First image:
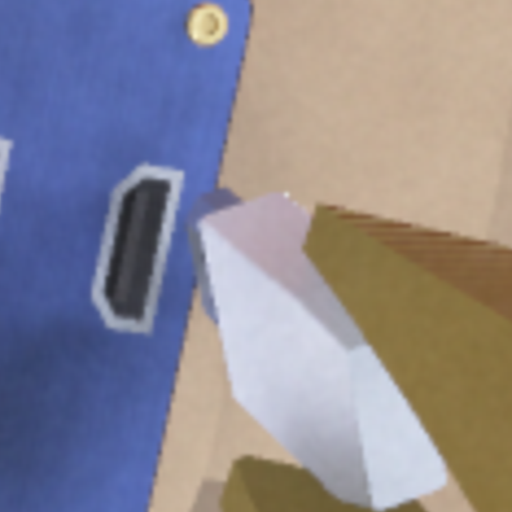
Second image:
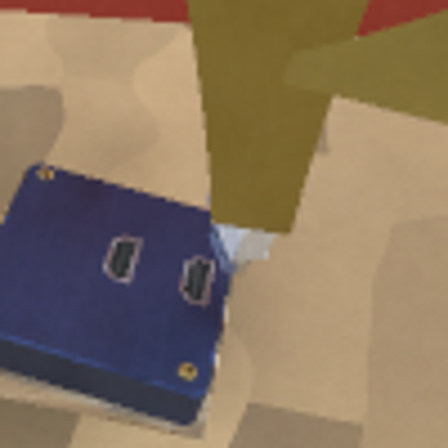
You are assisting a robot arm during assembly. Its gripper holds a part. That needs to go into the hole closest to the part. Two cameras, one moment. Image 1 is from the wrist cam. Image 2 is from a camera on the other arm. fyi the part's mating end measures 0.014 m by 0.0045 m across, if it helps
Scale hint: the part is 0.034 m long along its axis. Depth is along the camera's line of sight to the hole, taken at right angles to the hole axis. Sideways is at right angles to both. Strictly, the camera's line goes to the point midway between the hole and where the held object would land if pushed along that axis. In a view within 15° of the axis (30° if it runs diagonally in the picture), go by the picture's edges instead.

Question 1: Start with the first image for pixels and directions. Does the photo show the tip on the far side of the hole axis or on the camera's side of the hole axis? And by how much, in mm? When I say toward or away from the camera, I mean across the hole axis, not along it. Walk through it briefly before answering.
The first image: tip at (214, 258), hole at (134, 247)
The second image: tip at (224, 252), hole at (196, 279)
Let g be the gap along the axis, d the offset away from the first image's camera, and s the offset downward in the first image
s ≈ -2.0 mm
In the first image it looks 7.3 mm out along the axis: 0.44 g + 0.9 d + 0.01 s = 7.3
In the second image it looks 8.1 mm out along the axis: 0.76 g - 0.08 d - 0.65 s = 8.1
Solving: g = 9.3 mm, d = 3.6 mm
Answer: 3.6 mm to the far side
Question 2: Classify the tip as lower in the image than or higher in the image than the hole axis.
higher
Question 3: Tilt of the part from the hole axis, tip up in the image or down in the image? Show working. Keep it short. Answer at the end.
Tip at (214, 258)
30 mm back along its center line: (370, 396)
If it were straight, that would be at (387, 328)
The difference has a component of 69.0 px down in the image
At about 12.64 px/mm, that's 69.0 / 12.64 = 5.5 mm
Its tail end leans asin(5.5 / 30) = 11° that way, so its tip points up in the image
Answer: up
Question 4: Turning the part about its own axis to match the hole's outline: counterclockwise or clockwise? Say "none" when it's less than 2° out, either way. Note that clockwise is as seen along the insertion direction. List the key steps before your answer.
Across its tip, its midline runs from (193, 266) to (236, 251)
Matched to the hole, that would run from (193, 255) to (235, 262)
So it's rolled about 29° counterclockwise
Answer: clockwise
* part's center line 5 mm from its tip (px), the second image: (229, 239)
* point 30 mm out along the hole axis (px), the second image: (232, 183)
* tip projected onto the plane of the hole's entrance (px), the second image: (213, 280)
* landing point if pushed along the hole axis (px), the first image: (172, 241)
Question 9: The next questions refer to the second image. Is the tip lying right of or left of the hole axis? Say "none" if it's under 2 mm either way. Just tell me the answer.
right
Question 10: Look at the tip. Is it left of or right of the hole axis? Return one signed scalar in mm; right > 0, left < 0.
3.8
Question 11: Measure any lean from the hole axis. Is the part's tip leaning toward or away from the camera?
It's leaning away from the camera.
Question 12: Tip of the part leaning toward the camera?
No
